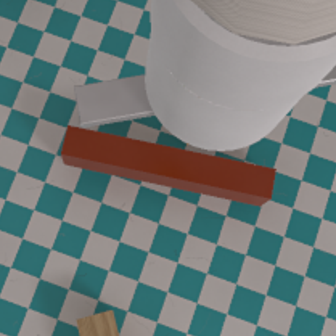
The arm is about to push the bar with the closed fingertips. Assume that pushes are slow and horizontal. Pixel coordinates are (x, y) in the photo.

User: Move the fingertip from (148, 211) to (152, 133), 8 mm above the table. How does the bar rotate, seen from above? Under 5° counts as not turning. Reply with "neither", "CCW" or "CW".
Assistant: CW
